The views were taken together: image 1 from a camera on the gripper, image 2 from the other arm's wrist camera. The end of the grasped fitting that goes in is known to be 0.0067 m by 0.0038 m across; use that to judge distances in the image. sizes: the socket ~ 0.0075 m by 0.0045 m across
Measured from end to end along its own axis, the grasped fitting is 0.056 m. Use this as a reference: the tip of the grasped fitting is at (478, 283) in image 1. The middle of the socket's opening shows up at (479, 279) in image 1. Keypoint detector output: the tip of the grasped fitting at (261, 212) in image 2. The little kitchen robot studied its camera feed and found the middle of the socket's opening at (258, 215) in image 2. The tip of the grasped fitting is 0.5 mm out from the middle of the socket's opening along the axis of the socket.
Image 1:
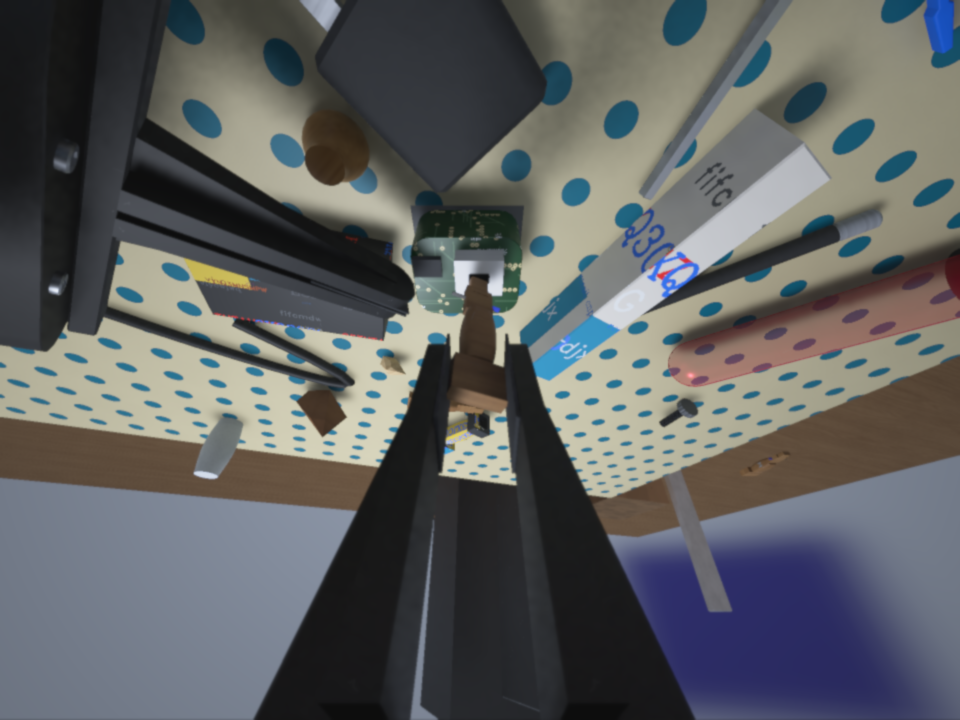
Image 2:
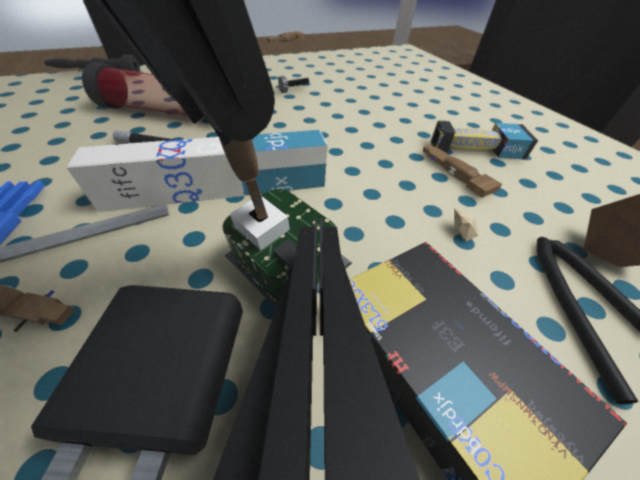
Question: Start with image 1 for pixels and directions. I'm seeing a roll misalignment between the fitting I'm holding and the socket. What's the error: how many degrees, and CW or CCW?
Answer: 23° CW
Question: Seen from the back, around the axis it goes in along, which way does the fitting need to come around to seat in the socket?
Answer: Counterclockwise
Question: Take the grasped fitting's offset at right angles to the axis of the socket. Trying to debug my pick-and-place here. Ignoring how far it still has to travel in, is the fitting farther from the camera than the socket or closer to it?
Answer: Farther
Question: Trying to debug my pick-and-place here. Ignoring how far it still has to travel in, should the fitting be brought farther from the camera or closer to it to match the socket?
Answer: Closer
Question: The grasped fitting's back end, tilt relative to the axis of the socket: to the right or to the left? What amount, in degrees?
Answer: 0°
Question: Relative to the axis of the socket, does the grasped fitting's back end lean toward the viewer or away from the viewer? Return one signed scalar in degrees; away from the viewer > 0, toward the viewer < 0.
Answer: -4
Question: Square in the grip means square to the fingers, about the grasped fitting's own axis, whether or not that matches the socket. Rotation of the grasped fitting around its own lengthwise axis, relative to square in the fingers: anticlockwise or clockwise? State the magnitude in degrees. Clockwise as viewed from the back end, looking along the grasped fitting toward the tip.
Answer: 23° clockwise
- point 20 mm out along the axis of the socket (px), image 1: (479, 314)
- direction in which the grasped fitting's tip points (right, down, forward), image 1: [0.00, -0.69, 0.73]
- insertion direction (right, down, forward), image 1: [0.00, -0.73, 0.68]
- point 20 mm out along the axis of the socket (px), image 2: (246, 173)
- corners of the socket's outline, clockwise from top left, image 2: (247, 213), (257, 207), (269, 216), (259, 223)
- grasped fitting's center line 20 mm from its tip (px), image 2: (247, 172)
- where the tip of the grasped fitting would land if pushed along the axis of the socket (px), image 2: (261, 213)
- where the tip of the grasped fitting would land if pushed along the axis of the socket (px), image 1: (478, 282)
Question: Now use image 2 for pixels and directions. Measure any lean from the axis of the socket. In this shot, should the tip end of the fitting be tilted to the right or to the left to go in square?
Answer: It should be tilted to the left.
